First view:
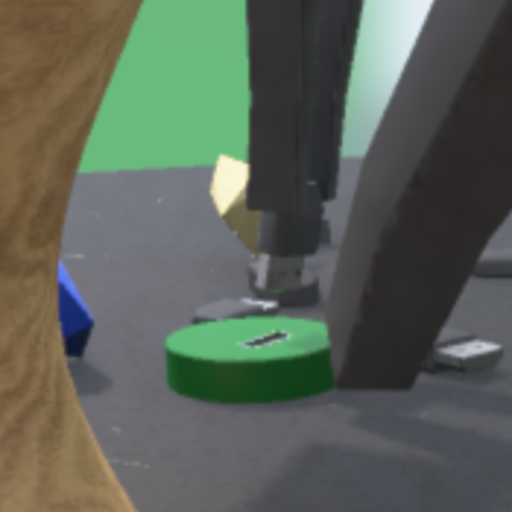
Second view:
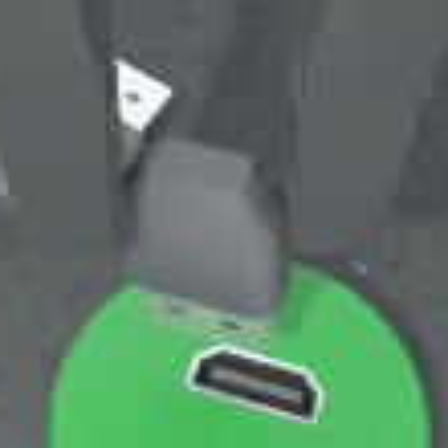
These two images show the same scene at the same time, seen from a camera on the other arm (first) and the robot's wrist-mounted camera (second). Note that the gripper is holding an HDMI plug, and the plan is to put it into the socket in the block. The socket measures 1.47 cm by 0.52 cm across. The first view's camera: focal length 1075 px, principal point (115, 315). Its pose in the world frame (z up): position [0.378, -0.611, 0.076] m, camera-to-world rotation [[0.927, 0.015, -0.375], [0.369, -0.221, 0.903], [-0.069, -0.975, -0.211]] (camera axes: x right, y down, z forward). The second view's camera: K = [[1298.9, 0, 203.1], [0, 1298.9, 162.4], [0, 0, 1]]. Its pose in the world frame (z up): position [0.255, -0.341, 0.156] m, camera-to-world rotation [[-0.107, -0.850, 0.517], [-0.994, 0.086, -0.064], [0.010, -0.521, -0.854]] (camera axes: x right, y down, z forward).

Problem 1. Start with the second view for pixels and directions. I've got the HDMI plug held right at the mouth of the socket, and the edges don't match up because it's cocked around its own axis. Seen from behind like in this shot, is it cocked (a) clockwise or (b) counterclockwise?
a
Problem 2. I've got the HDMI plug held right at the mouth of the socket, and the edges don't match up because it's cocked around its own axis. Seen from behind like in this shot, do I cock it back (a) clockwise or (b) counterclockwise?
b
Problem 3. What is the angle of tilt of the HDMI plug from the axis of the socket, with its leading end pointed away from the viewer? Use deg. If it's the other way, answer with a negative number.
-10
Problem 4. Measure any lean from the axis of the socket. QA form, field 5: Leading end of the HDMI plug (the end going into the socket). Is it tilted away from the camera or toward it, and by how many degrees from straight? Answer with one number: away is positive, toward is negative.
-10°
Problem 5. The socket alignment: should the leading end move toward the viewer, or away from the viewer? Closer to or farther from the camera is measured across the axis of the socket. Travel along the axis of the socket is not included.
Toward
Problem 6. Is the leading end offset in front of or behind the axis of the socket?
Behind
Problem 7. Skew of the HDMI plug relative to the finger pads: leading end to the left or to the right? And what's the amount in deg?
4° right
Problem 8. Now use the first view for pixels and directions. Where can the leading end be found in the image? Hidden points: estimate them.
(280, 288)
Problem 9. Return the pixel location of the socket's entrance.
(267, 339)
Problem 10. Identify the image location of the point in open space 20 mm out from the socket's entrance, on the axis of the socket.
(264, 261)
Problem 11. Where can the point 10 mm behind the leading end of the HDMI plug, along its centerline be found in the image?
(287, 249)
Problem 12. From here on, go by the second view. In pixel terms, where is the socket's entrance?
(256, 381)
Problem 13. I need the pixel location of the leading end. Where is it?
(212, 323)
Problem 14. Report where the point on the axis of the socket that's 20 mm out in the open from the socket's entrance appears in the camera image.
(265, 310)
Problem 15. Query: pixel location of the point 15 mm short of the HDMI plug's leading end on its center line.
(204, 240)
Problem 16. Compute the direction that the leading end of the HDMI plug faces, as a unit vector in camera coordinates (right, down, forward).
[0.07, 0.66, 0.75]
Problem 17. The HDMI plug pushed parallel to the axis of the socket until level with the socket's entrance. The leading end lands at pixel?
(211, 365)
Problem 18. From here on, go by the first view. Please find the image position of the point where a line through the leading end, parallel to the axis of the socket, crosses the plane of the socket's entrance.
(282, 335)
